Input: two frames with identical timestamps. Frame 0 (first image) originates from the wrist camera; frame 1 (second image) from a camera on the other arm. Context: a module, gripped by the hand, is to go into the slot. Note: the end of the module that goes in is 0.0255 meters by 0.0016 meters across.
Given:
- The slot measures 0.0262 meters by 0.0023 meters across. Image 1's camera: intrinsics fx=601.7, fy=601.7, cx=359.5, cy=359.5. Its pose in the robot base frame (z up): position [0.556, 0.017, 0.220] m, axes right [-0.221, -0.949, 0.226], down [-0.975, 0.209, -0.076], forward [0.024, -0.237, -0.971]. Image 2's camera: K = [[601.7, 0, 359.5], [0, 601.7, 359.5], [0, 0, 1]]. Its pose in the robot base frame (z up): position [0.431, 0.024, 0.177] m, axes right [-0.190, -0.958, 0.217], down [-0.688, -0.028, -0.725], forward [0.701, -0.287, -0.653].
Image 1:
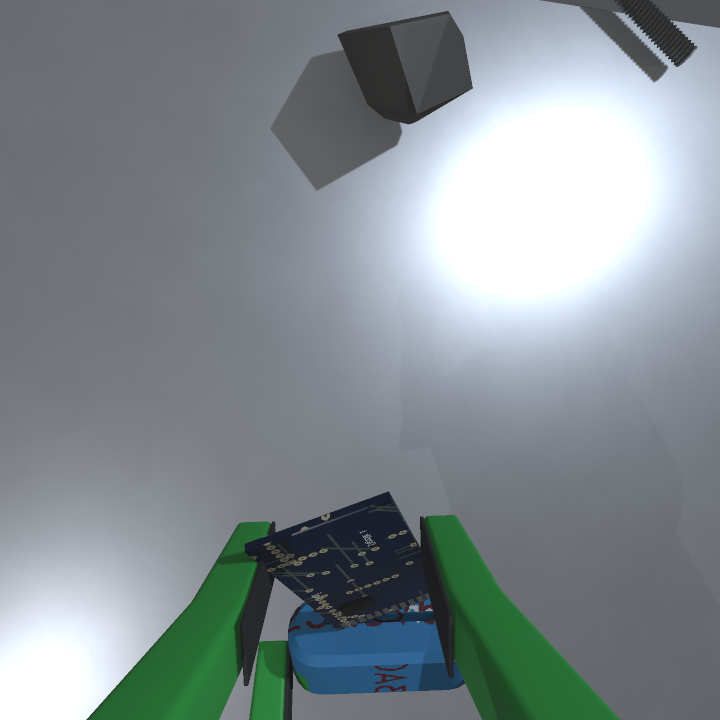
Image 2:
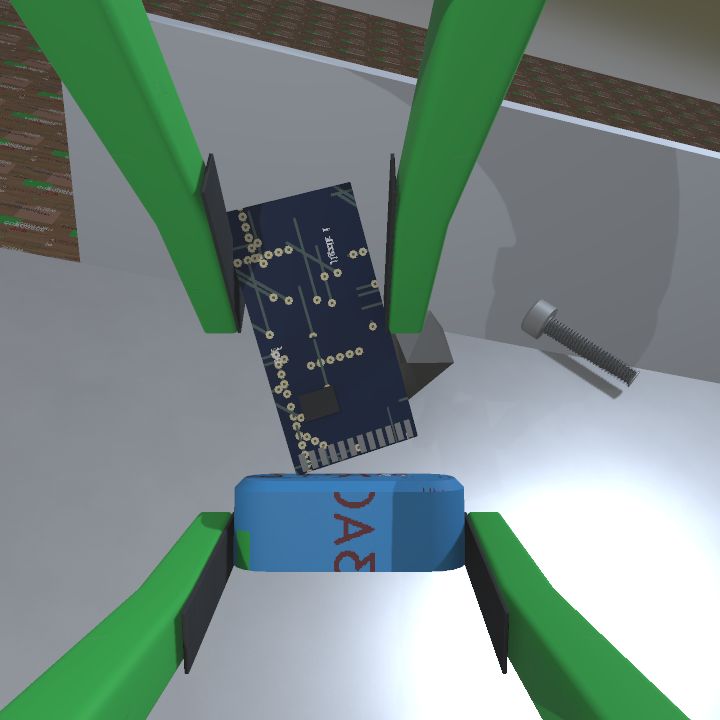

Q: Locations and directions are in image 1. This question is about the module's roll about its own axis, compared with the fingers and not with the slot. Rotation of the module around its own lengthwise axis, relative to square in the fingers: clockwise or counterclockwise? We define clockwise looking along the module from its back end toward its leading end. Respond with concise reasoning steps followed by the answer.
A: Across its leading end, its midline runs from [338, 627] to [443, 590]
Square in the fingers, that would run from [337, 615] to [446, 602]
So it's rolled about 12° counterclockwise
Answer: counterclockwise

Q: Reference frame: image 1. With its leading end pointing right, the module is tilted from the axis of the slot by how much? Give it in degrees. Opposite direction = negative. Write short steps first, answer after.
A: Leading end at [390, 608]
50 mm back along its center line: [320, 525]
If it were straight, that would be at [395, 462]
The difference has a component of 71.7 px left
At about 5.87 px/mm, that's 71.7 / 5.87 = 12.2 mm
Its back end leans asin(12.2 / 50) = 14° that way, so its leading end points right
Answer: 14

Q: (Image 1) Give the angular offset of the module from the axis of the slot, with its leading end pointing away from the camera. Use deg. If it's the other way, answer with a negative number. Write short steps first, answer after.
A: Leading end at [390, 608]
50 mm back along its center line: [320, 525]
If it were straight, that would be at [395, 462]
The difference has a component of 54.8 px closer to the camera
At about 4.73 px/mm, that's 54.8 / 4.73 = 11.6 mm
Its back end leans asin(11.6 / 50) = 13° that way, so its leading end points farther from the camera
Answer: 13

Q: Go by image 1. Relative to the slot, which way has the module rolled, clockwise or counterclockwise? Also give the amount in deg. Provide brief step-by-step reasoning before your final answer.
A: Across its leading end, its midline runs from [338, 627] to [443, 590]
Matched to the slot, that would run from [337, 616] to [446, 600]
So it's rolled about 11° counterclockwise
Answer: counterclockwise, 11 deg
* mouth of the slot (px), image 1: [381, 617]
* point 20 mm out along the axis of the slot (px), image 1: [381, 569]
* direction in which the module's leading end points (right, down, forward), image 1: [0.27, 0.59, 0.76]
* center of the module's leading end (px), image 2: [357, 455]
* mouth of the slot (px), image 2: [346, 476]
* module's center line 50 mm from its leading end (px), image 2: [288, 207]
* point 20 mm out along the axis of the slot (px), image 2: [346, 376]
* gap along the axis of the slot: 4.2 mm
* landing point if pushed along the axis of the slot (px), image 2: [357, 476]
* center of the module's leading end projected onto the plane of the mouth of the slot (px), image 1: [390, 618]

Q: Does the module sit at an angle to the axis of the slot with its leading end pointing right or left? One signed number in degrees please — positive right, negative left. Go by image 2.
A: 15

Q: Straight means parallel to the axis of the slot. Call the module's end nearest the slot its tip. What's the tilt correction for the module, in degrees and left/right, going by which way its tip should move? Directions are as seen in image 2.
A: 15° left
